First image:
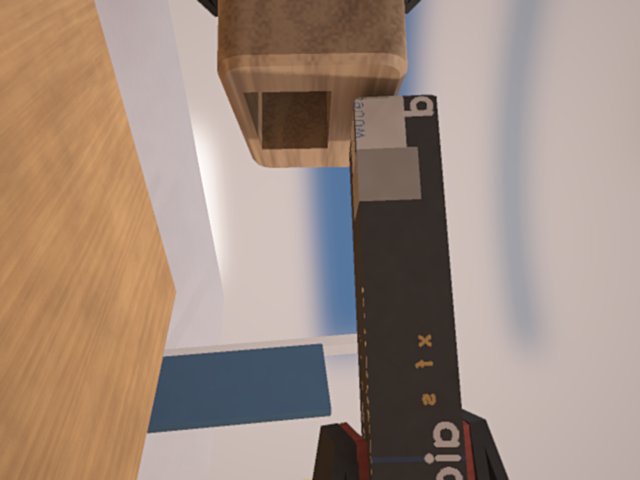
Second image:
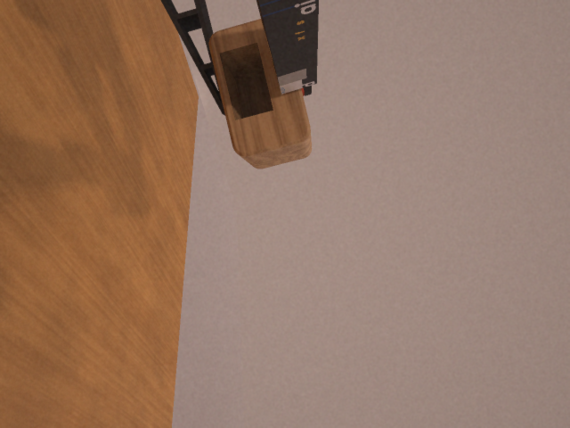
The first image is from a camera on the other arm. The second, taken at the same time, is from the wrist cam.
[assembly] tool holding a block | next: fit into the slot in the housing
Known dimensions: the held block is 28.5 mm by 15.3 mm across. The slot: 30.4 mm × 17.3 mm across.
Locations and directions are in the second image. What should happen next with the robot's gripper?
Twist the block 2° clockwise, as seen from its tail end. Shift the block 21.1 mm to the left and 2.2 mm toward the viewer. Then guide it straight in.

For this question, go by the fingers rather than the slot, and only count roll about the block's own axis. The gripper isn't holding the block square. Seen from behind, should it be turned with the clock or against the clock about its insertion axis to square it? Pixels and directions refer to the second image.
It should be turned with the clock.

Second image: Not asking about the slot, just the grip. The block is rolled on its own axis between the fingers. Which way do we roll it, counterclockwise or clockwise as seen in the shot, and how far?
Clockwise, 14°
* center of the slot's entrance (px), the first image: x=291, y=124
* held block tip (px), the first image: x=386, y=126
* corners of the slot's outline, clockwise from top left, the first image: x=243, y=92, x=331, y=90, x=327, y=148, x=262, y=149
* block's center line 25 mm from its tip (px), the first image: x=392, y=238
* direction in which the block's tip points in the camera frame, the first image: [-0.03, -0.99, 0.17]
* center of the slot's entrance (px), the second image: x=246, y=81
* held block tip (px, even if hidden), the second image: x=290, y=57
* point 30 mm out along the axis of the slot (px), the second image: x=231, y=52
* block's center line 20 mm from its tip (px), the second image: x=287, y=35
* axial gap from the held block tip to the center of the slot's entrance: 2.5 mm
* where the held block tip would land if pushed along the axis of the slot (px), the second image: x=290, y=60
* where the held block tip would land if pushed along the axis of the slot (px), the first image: x=385, y=115

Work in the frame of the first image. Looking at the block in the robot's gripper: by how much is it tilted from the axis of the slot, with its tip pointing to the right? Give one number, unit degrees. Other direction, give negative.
-1

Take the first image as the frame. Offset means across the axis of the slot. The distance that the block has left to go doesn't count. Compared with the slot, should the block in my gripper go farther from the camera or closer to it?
It should go farther from the camera.
